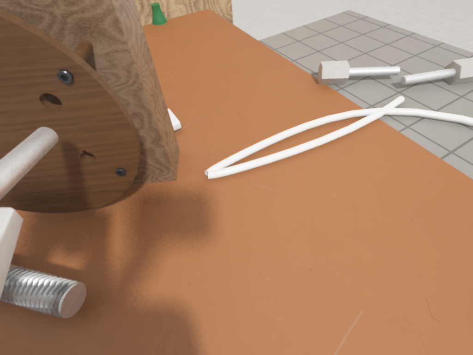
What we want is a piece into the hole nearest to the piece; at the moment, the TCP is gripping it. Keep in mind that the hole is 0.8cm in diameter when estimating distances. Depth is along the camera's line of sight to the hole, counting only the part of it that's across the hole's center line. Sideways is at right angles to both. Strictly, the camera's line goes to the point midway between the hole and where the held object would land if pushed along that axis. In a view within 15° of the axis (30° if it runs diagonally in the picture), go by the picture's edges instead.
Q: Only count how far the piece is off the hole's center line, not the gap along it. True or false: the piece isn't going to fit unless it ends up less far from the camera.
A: True

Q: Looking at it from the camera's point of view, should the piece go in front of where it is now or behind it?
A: front

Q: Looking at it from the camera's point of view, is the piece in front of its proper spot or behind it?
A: behind

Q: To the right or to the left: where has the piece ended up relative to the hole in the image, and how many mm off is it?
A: To the right, 4.9 mm

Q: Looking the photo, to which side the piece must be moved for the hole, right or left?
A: Left

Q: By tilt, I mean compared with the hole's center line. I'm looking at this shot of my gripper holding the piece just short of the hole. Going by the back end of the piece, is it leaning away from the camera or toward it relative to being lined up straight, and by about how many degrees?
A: Toward the camera, 9°

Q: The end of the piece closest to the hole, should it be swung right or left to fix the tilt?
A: It should be swung left.
